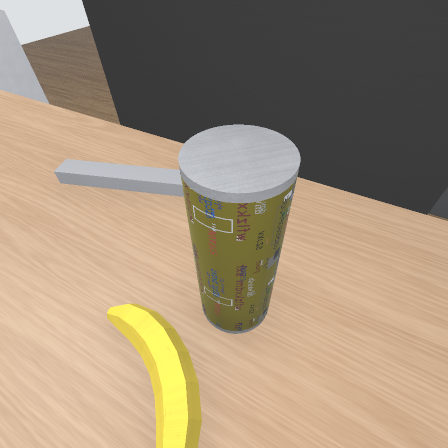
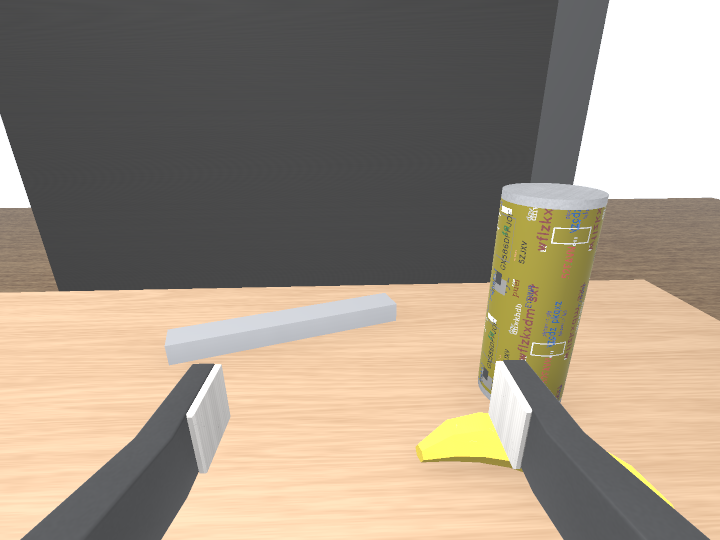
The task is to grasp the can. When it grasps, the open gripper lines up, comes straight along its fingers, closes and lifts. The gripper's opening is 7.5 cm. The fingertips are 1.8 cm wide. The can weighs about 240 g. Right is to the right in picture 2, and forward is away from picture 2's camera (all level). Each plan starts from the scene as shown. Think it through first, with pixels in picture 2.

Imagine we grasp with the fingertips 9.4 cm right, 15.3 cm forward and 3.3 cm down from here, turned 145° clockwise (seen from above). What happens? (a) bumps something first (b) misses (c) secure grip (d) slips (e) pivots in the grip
Open fingertips: [460, 294] and [529, 268]
Their height above the table: 6.8 cm
Way in: clear.
Between the pads: nothing. They close 0.4 cm short of it.
Answer: b

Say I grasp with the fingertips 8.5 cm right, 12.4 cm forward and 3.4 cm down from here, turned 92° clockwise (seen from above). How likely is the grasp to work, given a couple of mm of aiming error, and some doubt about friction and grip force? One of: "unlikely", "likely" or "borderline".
Open fingertips: [519, 331] and [481, 276]
Their height above the table: 6.7 cm
Way in: clear.
The fingers overlap it by 0.4 cm from their tips.
They meet a corner or a slope.
That's too steep for friction to hold.
Answer: unlikely

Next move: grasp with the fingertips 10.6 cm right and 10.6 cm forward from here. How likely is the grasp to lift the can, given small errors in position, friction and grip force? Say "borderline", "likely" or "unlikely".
Open fingertips: [487, 259] and [625, 257]
Their height above the table: 10.1 cm
Way in: clear.
The fingers overlap it by 0.7 cm from their tips.
They meet a corner or a slope.
That's too steep for friction to hold.
Answer: unlikely
